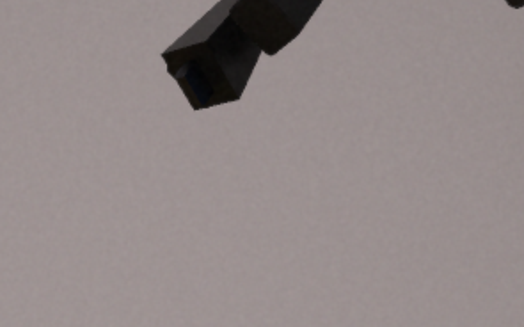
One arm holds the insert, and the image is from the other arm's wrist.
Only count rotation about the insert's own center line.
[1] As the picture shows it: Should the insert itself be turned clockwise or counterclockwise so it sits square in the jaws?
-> Counterclockwise
